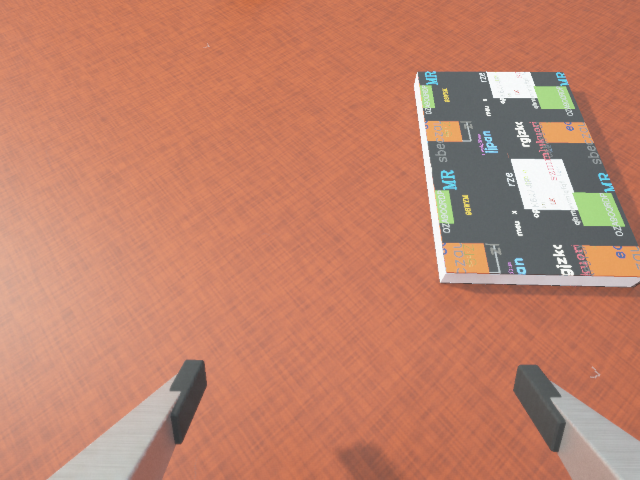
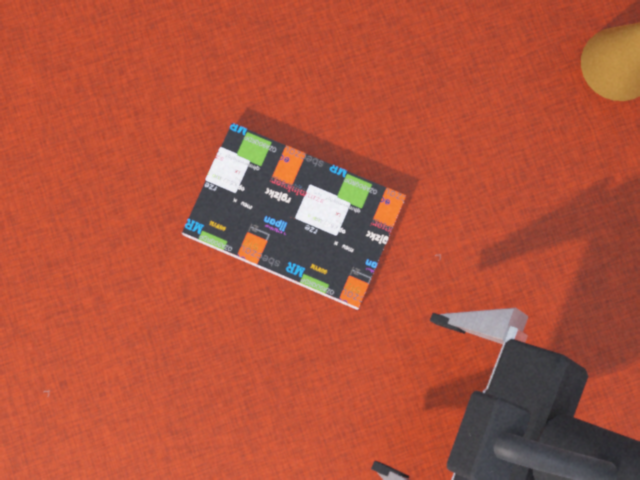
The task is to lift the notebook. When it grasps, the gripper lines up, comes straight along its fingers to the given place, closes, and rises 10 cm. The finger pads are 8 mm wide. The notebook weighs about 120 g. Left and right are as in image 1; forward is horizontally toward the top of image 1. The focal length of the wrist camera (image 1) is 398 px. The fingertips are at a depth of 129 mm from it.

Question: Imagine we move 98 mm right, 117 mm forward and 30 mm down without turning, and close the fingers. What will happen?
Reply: A finger hits the notebook on the way in.
